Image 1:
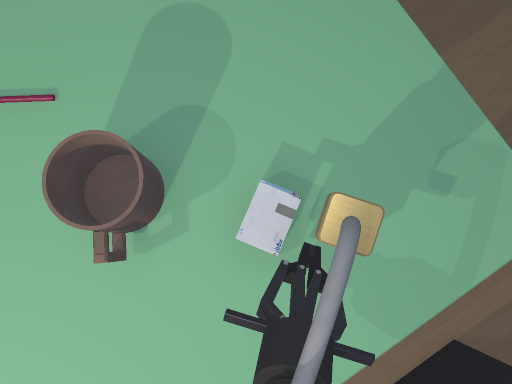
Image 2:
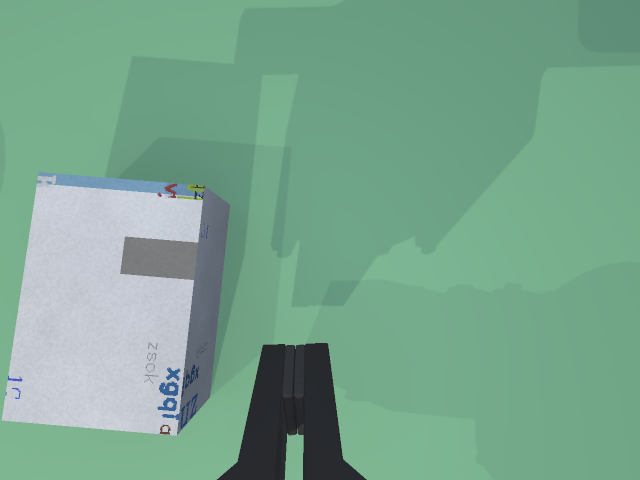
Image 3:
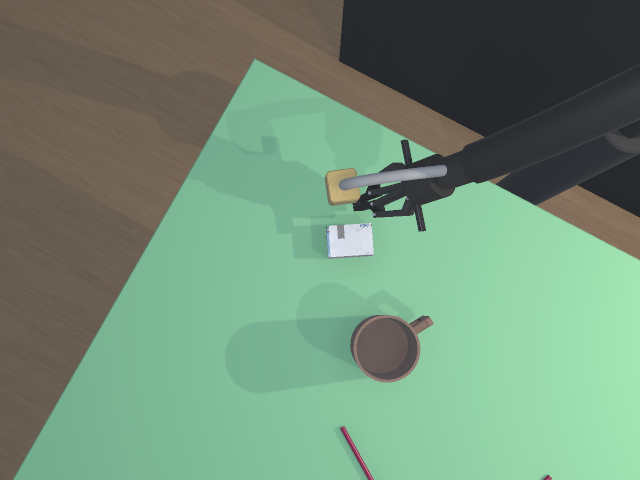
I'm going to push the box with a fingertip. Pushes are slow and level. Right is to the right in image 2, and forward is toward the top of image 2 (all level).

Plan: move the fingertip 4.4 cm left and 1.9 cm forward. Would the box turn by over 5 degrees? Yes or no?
No

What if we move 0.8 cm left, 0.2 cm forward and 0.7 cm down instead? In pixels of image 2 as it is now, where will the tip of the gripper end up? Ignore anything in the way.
(270, 351)
